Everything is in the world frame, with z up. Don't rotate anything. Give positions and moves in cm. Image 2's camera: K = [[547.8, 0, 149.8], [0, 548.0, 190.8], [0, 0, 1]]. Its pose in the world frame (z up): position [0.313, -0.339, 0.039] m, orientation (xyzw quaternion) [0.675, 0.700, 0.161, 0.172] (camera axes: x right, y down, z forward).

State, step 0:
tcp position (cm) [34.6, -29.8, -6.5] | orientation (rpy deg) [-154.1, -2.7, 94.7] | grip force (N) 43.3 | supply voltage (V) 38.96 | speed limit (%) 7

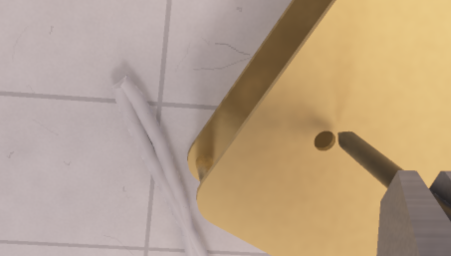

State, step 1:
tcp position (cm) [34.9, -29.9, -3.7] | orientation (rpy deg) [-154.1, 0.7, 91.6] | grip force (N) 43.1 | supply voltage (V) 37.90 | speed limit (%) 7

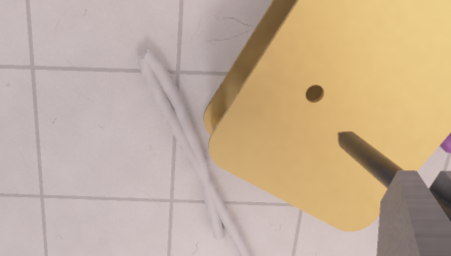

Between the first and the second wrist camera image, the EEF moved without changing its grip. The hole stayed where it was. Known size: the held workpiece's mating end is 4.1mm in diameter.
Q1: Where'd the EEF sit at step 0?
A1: [34.6, -29.8, -6.5]

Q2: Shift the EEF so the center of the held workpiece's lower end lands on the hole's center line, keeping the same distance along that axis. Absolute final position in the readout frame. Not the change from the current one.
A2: [34.9, -29.7, -3.7]

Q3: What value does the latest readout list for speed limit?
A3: 7%
